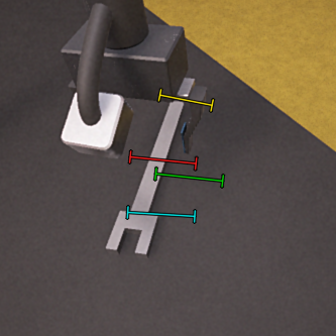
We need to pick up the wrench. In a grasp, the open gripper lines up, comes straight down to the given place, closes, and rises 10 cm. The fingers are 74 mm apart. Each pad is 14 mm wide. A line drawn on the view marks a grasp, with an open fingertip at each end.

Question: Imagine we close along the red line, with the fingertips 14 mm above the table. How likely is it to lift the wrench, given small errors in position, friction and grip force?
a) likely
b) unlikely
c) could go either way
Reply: b
